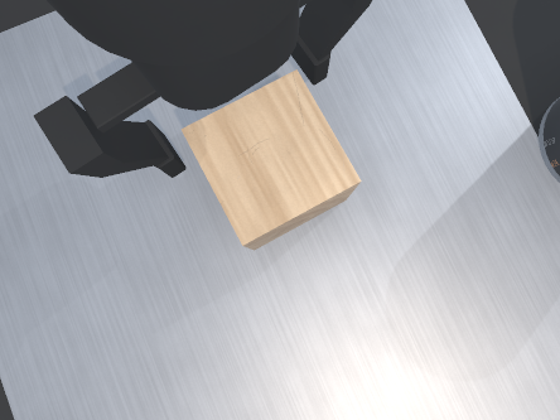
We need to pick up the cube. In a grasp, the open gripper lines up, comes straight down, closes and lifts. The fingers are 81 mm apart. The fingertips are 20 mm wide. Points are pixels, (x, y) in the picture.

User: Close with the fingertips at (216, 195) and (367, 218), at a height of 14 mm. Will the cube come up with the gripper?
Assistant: No
